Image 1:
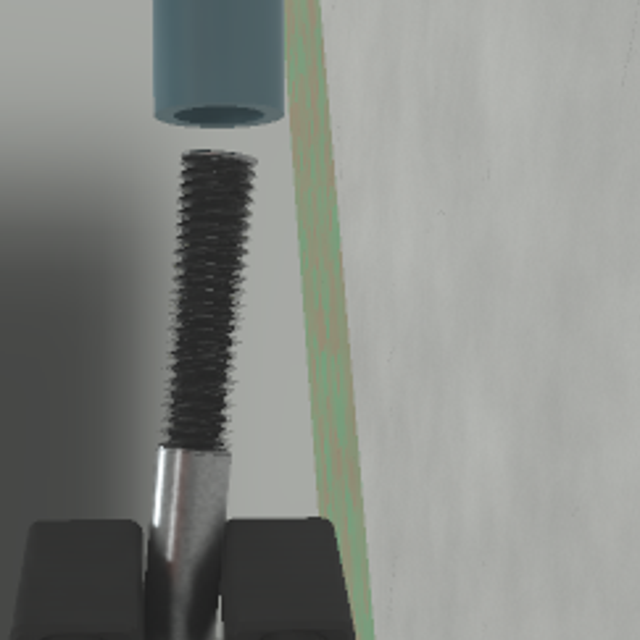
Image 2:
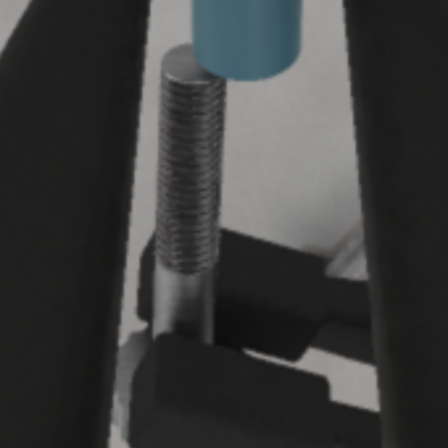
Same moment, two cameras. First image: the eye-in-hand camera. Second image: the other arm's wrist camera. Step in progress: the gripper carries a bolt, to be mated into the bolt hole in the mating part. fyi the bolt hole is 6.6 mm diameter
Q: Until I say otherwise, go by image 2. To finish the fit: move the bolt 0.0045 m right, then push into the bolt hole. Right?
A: No. Tilt the bolt's rear end 2.7 degrees right and 5.6 degrees farther from the camera, pivoting on its leading end. Then make that move, and guide it straight in.
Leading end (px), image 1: (219, 155)
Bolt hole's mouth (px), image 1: (219, 115)
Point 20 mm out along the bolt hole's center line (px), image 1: (222, 394)
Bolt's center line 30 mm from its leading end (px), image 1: (185, 552)
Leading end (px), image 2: (194, 61)
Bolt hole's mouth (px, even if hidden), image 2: (246, 44)
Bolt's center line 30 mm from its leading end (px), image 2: (184, 316)
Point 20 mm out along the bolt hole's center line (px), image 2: (246, 207)
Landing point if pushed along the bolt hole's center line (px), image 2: (193, 43)
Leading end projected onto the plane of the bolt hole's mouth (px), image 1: (219, 127)
